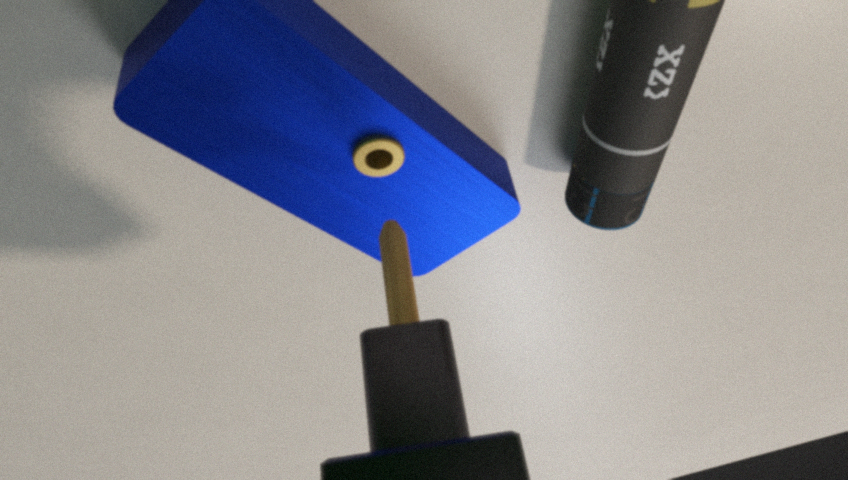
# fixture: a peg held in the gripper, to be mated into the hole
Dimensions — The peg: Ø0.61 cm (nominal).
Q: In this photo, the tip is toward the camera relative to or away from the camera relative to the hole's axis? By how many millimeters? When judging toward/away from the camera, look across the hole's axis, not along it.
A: Away, 9 mm
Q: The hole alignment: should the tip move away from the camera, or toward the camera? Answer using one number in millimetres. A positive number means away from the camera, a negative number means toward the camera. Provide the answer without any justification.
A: -9
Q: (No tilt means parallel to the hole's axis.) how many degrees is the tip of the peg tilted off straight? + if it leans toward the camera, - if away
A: -2.3°
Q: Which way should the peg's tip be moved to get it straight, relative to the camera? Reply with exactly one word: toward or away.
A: toward
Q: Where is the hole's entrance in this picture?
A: (379, 159)
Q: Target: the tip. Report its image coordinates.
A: (390, 224)
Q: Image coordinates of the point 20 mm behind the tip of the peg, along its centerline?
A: (401, 298)
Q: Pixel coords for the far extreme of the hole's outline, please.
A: (380, 169)
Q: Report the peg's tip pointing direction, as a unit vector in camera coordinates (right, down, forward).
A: [-0.14, -0.75, 0.64]
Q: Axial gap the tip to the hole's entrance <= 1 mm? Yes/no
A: No
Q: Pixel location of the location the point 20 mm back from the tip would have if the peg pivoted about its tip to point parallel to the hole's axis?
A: (401, 300)
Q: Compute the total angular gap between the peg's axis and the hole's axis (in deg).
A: 2.3 degrees
